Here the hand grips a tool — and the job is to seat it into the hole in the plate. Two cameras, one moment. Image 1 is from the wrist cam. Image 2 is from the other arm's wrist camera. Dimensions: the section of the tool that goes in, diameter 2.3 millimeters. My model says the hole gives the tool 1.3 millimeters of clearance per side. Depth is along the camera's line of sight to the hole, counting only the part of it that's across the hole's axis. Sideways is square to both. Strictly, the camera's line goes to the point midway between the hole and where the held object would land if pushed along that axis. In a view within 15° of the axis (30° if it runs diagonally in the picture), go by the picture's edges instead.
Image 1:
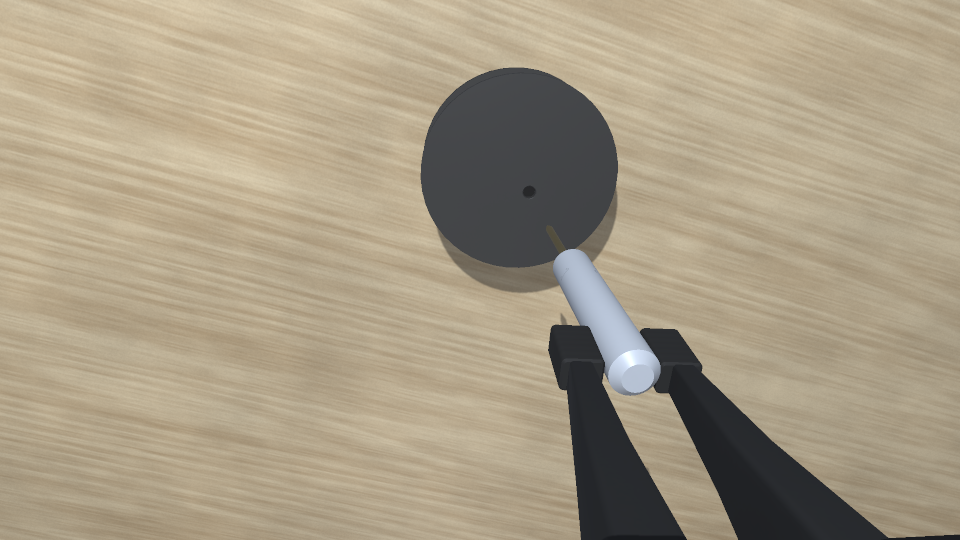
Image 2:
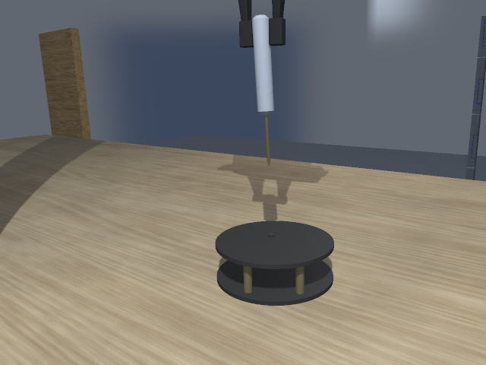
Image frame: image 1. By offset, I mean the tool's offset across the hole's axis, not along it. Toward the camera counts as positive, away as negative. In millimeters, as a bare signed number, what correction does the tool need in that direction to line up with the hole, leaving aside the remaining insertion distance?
-2
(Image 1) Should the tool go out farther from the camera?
Yes
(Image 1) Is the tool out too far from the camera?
No
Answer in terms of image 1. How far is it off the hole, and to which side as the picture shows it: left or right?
1 mm to the right
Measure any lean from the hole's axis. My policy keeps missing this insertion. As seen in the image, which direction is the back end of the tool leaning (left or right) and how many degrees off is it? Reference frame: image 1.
Right, 2 degrees
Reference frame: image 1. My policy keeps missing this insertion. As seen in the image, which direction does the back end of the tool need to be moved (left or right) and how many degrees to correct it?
Left, 2 degrees
